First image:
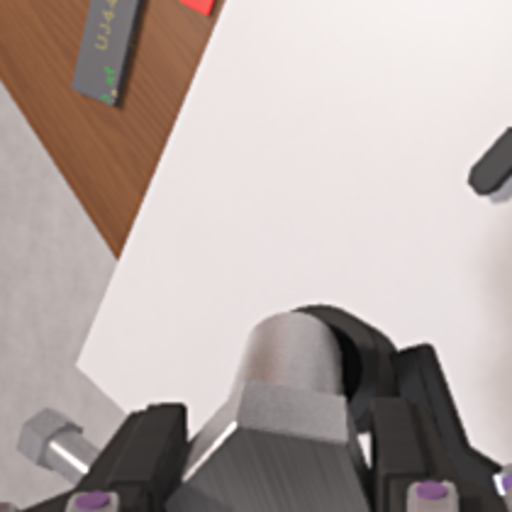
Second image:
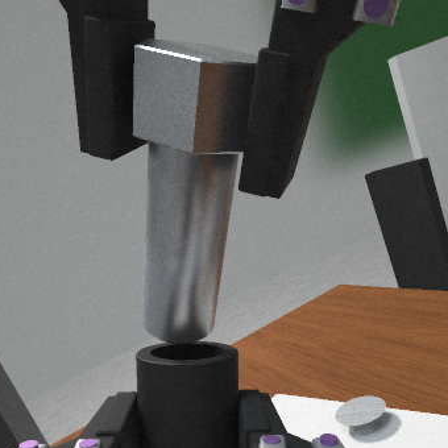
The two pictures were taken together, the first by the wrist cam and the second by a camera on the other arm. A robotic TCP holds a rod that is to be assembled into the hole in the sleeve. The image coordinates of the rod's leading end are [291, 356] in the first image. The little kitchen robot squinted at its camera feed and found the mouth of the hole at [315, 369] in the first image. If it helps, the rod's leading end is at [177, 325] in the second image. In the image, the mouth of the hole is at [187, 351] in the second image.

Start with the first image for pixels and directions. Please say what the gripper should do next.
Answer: Swing the rod's tail end 18° toward the top of the picture and 21° to the far side, pivoting on its tip. Shift the rod 1.5 mm toward the bottom of the picture and 4.8 mm to the near side. Then push it straight in.
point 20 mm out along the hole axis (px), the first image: [293, 364]
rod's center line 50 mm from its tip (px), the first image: [282, 436]
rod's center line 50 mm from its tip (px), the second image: [190, 184]
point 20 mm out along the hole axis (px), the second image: [186, 292]
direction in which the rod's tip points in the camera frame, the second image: [-0.14, 0.81, 0.57]
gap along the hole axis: 8.3 mm
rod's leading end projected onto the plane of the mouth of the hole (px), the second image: [178, 348]
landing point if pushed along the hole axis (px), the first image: [300, 359]
